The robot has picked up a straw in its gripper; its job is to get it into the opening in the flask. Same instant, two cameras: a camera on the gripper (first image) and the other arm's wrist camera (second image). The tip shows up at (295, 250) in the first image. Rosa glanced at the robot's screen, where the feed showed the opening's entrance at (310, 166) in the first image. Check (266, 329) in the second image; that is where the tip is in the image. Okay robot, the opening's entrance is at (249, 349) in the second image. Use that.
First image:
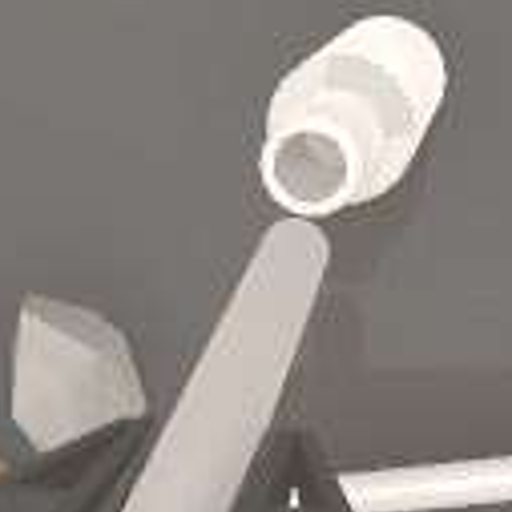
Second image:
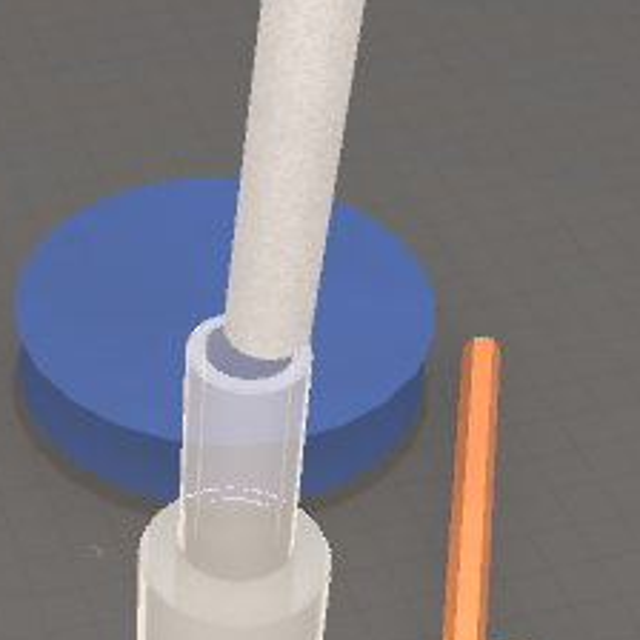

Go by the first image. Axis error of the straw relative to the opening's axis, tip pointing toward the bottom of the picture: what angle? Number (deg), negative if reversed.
-2.9
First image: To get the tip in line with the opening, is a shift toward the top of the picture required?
yes
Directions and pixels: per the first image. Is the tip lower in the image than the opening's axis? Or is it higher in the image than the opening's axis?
lower
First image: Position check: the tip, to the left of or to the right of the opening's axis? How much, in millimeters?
left, 1 mm
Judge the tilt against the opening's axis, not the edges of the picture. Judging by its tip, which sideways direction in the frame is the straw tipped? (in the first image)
Left
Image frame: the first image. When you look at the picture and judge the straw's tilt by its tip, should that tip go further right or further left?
The tip should go further right.
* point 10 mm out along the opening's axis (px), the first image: (299, 179)
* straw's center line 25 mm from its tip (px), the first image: (271, 306)
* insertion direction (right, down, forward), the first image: [0.09, -0.29, 0.95]
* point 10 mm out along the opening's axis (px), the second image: (254, 279)
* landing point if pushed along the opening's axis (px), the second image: (260, 406)
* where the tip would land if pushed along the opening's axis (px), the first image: (307, 233)
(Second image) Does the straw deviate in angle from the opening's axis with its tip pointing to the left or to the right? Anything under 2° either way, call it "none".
left
